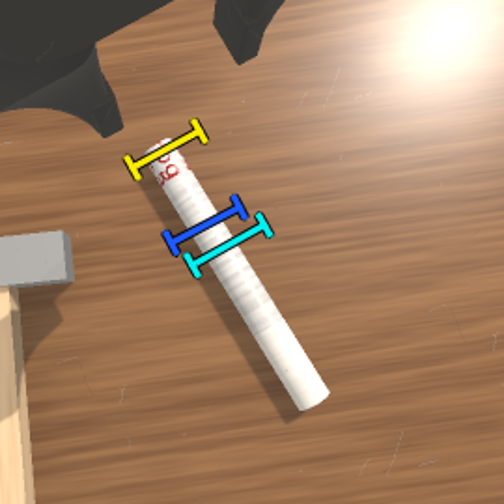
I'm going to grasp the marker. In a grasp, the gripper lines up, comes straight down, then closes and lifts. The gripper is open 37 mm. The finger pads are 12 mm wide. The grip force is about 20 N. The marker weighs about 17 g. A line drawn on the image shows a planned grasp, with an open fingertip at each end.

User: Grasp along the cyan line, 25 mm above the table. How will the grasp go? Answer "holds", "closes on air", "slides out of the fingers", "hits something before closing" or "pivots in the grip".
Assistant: closes on air
